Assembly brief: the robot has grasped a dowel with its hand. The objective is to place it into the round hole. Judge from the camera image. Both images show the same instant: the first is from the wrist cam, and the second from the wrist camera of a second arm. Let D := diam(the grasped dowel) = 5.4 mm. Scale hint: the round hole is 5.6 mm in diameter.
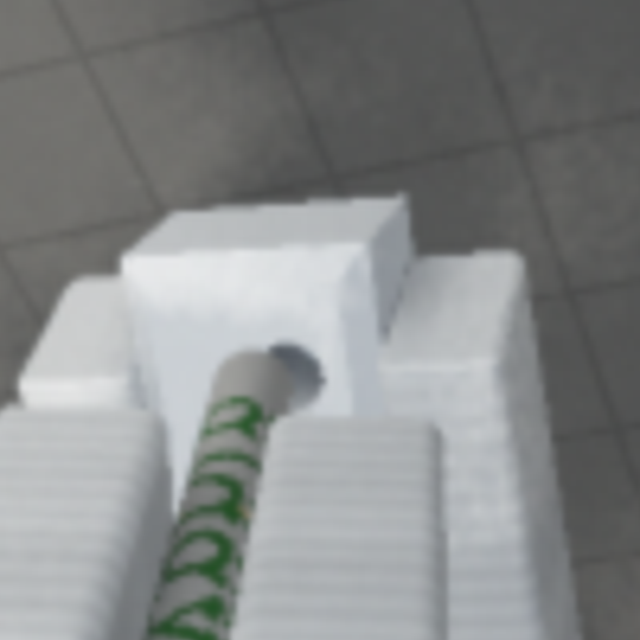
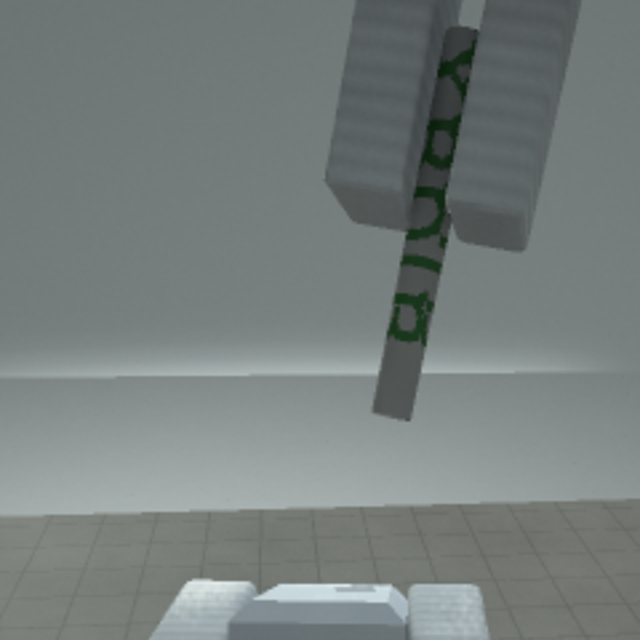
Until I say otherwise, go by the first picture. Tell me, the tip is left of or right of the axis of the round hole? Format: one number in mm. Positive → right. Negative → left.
3.5
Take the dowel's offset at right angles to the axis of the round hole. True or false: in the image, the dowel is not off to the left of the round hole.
True
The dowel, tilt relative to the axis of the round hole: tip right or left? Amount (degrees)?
Left, 11°
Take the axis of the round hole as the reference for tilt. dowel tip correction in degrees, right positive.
11
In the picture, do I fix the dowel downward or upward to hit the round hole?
Fix it downward in the picture.
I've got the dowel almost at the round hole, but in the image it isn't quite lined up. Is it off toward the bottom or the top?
top
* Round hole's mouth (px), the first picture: [289, 377]
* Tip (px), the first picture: [253, 387]
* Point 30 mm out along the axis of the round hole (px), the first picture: [173, 523]
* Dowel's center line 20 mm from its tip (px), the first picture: [227, 504]
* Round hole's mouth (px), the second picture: [355, 589]
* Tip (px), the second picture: [391, 416]
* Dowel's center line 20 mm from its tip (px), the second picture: [422, 258]
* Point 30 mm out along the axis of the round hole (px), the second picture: [356, 348]
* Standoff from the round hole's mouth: 22.5 mm
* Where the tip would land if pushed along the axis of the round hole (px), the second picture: [389, 585]
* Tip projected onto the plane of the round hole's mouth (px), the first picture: [332, 291]
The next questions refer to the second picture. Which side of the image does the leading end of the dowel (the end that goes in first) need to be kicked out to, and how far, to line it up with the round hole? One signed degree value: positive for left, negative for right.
-11°
